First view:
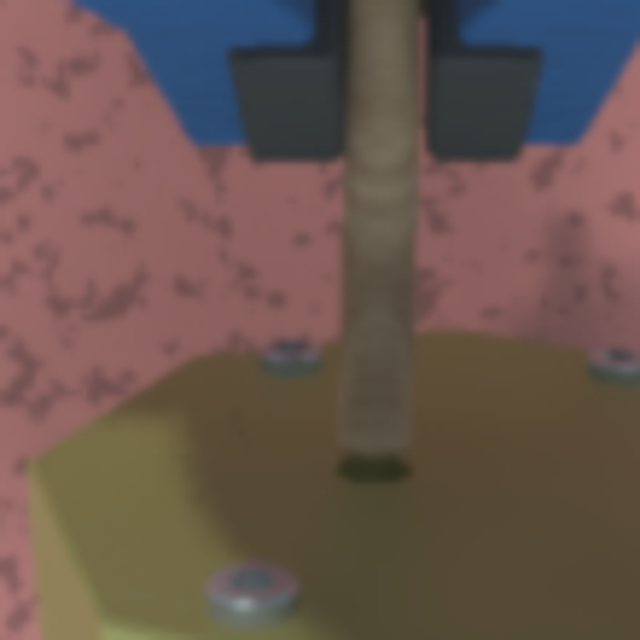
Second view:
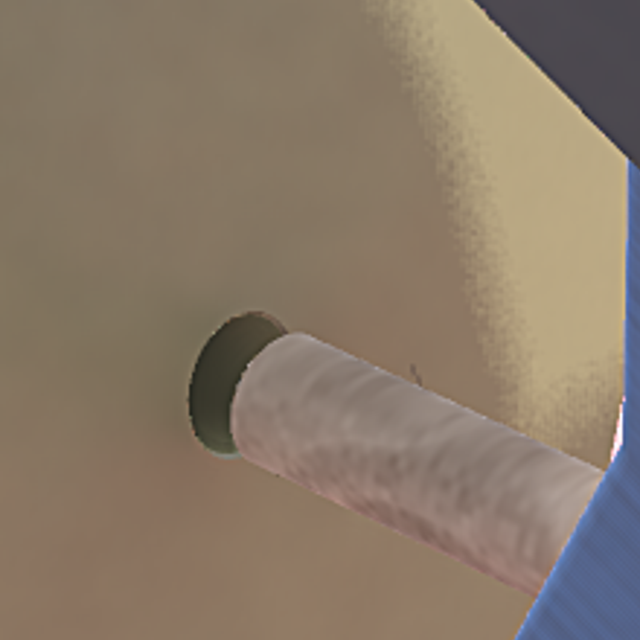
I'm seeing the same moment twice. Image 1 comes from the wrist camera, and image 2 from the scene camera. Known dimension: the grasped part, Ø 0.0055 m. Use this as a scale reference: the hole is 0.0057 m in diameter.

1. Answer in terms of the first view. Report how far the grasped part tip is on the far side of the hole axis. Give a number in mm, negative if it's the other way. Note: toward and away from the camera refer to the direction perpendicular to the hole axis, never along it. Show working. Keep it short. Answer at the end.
The first view: tip at (374, 447), hole at (373, 467)
The second view: tip at (271, 394), hole at (242, 385)
Let g be the gap along the axis, d the offset away from the first view's camera, and s the offset to the right in the first view
s ≈ 0.0 mm
In the first view it looks 1.5 mm out along the axis: 0.91 g + 0.41 d = 1.5
In the second view it looks 0.0 mm across the axis (down is positive): 0.83 d + 0.55 s = 0.0
Solving: g = 1.6 mm, d = 0.0 mm
So: 0.0
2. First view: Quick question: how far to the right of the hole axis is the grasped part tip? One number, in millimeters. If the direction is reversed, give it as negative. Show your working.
Tip at (374, 447), hole at (373, 467)
Gap along the axis ≈ 1.7 mm
Pushed straight in, it lands at (374, 467)
Its miss has a component of 0.5 px to the right
Scale that way ≈ 13.29 px/mm
Offset = 0.5 / 13.29 = 0.0 mm
So: 0.0
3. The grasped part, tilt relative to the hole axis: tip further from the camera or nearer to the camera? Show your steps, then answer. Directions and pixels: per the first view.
If it were straight, the grasped part would be seen about 67° from end-on
It's seen about 74° from end-on
Its back end leans 74 - 67 = 7° further from the camera, so its tip points nearer to the camera
So: Nearer
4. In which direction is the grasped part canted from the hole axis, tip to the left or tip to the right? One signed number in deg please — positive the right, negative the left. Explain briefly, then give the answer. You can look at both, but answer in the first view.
Tip at (374, 447)
30 mm back along its center line: (384, 42)
If it were straight, that would be at (385, 46)
The difference has a component of 1.2 px to the left
At about 14.29 px/mm, that's 1.2 / 14.29 = 0.1 mm
Its back end leans asin(0.1 / 30) = 0° that way
So: 0
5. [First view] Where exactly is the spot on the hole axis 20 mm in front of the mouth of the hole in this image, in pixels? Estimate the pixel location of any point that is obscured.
(380, 209)
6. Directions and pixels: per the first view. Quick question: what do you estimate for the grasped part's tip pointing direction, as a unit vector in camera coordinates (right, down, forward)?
[-0.02, 0.96, 0.26]
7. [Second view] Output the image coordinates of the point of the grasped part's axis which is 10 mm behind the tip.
(457, 482)
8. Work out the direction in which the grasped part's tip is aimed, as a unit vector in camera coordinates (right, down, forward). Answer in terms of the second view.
[-0.72, -0.36, 0.59]
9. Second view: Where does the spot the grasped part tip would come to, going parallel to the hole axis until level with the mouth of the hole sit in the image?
(241, 385)
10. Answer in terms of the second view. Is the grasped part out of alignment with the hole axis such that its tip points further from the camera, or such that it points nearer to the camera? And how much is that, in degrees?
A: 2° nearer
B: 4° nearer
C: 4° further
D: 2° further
B
